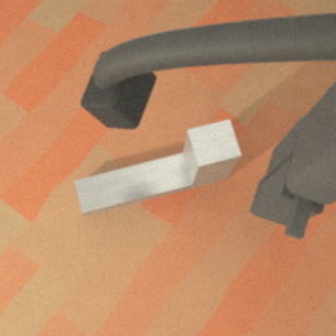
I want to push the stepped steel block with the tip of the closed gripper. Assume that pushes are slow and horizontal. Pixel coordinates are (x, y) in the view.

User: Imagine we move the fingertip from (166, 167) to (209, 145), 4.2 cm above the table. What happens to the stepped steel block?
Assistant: It slides along with almost no turn.
